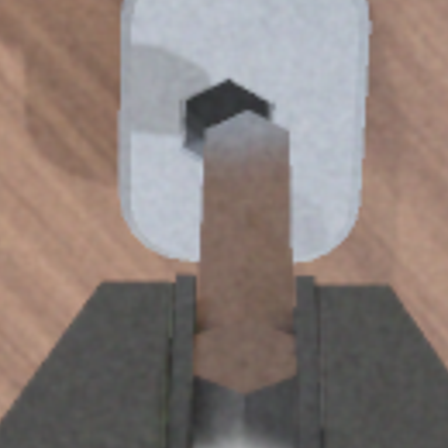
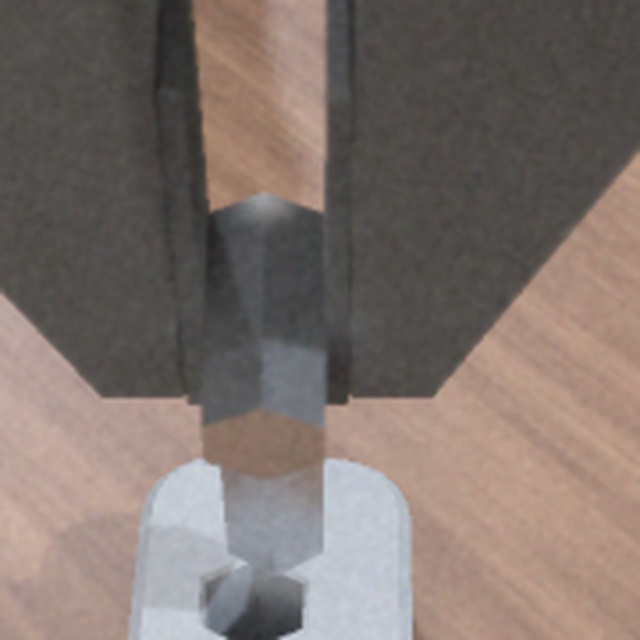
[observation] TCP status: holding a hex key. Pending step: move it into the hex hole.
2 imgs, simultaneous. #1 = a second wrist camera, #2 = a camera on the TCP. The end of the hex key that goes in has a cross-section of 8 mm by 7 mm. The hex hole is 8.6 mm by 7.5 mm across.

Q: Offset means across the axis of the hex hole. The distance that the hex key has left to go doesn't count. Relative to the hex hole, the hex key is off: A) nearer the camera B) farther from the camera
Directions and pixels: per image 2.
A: B

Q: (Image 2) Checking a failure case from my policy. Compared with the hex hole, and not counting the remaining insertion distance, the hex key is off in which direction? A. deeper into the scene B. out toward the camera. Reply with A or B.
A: A

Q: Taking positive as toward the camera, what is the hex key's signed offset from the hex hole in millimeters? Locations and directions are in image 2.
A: -1.0 mm

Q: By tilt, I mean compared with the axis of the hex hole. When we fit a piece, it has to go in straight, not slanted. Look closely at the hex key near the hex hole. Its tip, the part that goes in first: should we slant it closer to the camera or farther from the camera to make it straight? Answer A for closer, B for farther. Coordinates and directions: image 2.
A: A

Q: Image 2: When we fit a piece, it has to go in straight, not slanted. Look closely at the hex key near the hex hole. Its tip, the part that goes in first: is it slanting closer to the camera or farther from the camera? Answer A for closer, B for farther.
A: B

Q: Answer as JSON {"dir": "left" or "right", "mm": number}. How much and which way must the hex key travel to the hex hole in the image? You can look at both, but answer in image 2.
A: {"dir": "left", "mm": 1.7}

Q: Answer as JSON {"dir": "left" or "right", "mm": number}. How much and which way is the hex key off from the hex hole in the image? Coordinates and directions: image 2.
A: {"dir": "right", "mm": 1.7}

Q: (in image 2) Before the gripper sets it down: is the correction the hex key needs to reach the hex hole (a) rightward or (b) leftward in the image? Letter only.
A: b
